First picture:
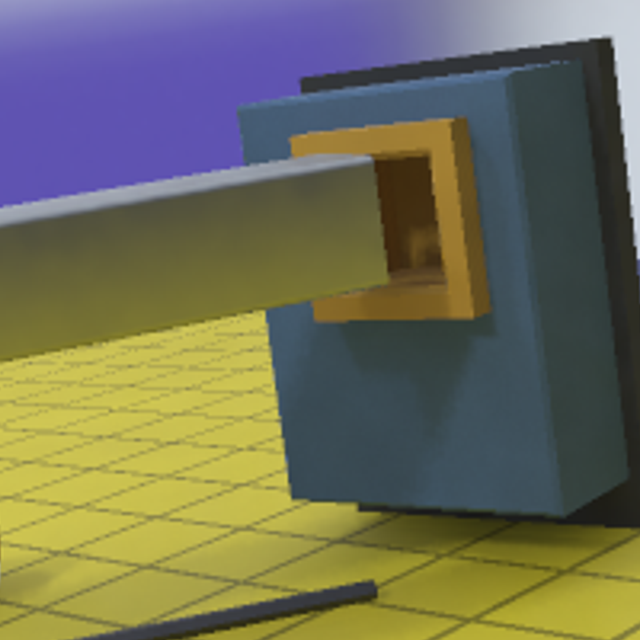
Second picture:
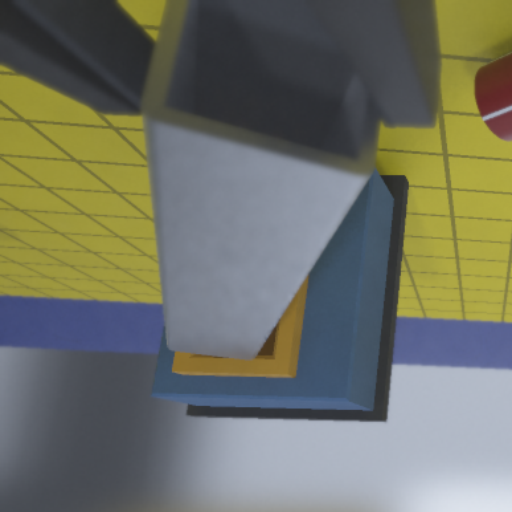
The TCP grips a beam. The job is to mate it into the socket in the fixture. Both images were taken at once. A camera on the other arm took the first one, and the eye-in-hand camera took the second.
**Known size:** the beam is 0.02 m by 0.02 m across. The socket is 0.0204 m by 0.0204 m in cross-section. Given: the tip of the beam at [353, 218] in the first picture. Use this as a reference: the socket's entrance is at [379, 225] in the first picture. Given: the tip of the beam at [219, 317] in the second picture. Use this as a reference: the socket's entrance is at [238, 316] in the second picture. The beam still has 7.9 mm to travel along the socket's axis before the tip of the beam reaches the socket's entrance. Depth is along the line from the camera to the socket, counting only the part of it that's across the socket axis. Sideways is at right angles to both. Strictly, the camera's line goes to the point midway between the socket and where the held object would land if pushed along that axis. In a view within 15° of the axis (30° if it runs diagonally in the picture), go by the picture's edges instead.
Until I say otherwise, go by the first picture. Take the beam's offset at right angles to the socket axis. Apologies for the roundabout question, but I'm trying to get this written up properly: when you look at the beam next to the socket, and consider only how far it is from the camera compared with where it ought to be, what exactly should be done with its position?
Move it farther from the camera
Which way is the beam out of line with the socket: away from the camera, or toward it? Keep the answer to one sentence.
It is out of line toward the camera.
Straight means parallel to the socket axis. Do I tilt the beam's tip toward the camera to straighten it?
No.
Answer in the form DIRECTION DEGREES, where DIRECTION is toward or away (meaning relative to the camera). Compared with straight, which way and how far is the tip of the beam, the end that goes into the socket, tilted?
toward 30
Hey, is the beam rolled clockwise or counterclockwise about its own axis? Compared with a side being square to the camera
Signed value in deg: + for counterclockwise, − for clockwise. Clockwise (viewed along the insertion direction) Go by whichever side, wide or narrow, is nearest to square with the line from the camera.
-7
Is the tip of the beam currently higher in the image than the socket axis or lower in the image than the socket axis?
Higher
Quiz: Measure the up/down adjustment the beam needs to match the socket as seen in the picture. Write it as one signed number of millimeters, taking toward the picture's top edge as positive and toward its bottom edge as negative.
-2.1 mm
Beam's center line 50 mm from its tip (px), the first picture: [42, 275]
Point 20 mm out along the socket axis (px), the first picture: [304, 245]
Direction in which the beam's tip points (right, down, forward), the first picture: [0.92, -0.18, 0.34]
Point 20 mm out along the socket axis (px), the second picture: [197, 295]
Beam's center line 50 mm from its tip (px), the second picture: [232, 262]
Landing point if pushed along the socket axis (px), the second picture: [234, 324]
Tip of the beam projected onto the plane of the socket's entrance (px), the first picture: [381, 210]
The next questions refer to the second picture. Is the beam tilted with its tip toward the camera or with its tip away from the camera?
It's tilted 28° with its tip away from the camera.
